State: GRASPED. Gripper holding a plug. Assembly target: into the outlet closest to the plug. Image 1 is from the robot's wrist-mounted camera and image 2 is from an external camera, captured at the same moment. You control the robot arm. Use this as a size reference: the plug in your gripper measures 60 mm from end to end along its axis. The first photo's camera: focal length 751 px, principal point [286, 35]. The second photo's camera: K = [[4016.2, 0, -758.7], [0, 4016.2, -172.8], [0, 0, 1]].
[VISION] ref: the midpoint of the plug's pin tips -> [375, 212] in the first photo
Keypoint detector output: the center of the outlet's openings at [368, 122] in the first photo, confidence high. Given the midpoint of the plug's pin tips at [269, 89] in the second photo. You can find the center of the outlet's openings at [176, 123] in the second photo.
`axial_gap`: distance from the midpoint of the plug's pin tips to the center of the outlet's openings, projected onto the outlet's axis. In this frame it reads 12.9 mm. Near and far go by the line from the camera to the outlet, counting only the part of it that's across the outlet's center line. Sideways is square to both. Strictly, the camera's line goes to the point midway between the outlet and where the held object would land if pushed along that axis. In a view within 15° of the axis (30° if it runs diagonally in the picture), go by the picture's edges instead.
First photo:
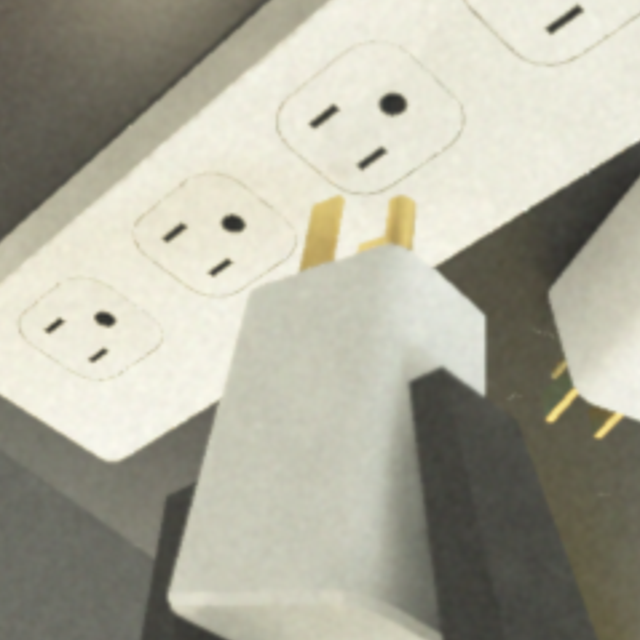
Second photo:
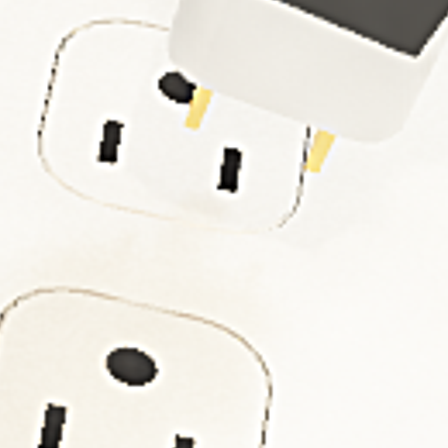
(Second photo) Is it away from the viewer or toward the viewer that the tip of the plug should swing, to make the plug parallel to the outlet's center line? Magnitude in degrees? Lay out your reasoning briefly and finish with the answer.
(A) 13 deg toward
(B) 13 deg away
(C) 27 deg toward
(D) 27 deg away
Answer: Tip at [269, 89]
10 mm back along its center line: [293, 36]
If it were straight, that would be at [289, 18]
The difference has a component of 13.8 px toward the viewer
At about 6.37 px/mm, that's 13.8 / 6.37 = 2.2 mm
Its back end leans asin(2.2 / 10) = 13° that way, so its tip points away from the viewer
So: A
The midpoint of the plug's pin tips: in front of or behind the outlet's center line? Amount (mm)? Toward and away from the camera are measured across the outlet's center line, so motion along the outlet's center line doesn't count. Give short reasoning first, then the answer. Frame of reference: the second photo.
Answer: The second photo: tip at [269, 89], outlet at [176, 123]
The first photo: tip at [375, 212], outlet at [368, 122]
Let g be the gap along the axis, d the offset away from the second photo's camera, and s the offset to the right in the second photo
s ≈ 8.3 mm
In the second photo it looks 5.9 mm out along the axis: 0.74 g + 0.67 d - 0.01 s = 5.9
In the first photo it looks 15.4 mm out along the axis: 0.57 g - 0.52 d + 0.64 s = 15.4
Solving: g = 12.9 mm, d = -5.3 mm
So: 5.3 mm in front
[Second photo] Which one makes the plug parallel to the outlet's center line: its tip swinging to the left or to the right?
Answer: Right
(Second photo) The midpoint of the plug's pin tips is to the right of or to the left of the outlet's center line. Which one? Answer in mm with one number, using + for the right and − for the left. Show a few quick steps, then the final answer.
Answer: Tip at [269, 89], outlet at [176, 123]
Gap along the axis ≈ 12.9 mm
Pushed straight in, it lands at [244, 178]
Its miss has a component of 80.3 px to the right
Scale that way ≈ 9.71 px/mm
Offset = 80.3 / 9.71 = 8.3 mm
So: 8.3
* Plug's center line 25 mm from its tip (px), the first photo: [356, 348]
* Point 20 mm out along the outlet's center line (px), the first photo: [369, 194]
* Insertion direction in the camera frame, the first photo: [0.09, -0.47, 0.88]
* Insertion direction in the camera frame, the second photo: [-0.04, 0.77, 0.64]
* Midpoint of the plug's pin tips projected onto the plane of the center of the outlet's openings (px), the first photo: [374, 165]
